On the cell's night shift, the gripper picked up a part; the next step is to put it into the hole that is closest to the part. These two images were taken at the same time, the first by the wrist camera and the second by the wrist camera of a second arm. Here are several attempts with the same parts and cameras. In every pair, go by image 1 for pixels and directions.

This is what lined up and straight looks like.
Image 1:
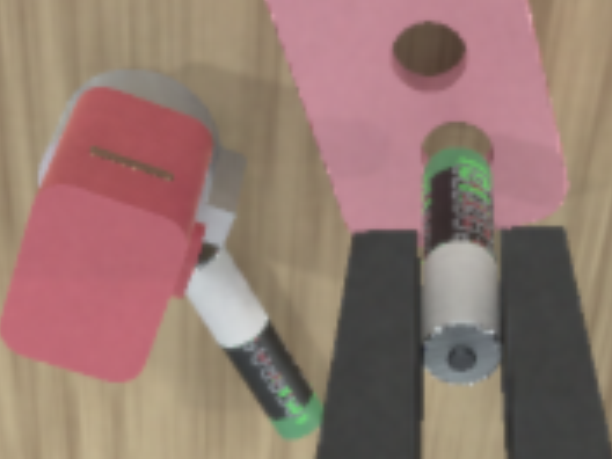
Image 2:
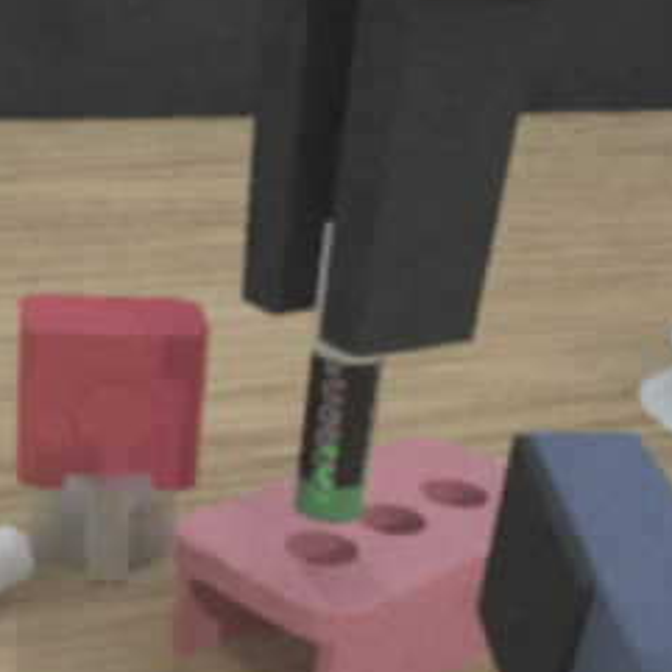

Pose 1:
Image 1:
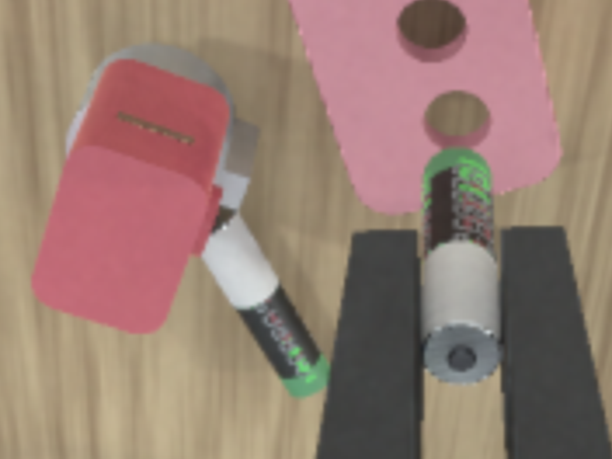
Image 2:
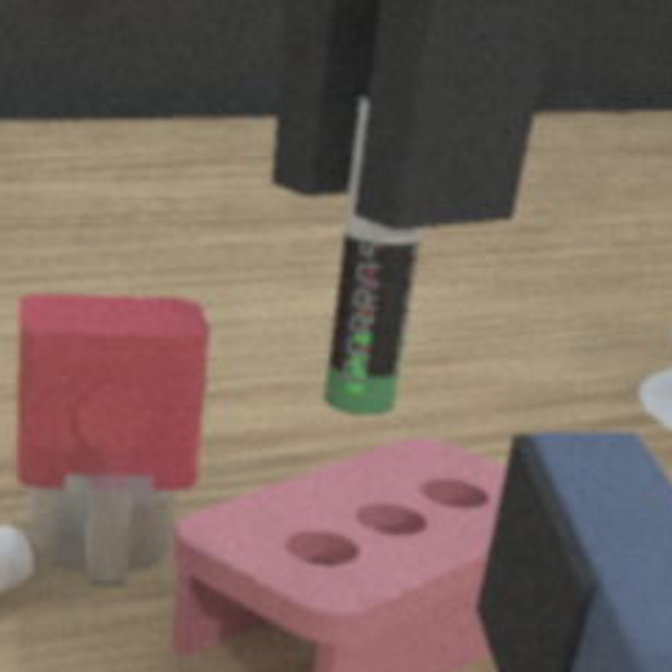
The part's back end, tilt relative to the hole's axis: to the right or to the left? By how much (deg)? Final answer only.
0°
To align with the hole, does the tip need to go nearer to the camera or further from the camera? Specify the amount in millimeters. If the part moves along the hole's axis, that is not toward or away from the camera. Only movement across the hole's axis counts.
further, 3.5 mm
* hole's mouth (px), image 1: x=457, y=121
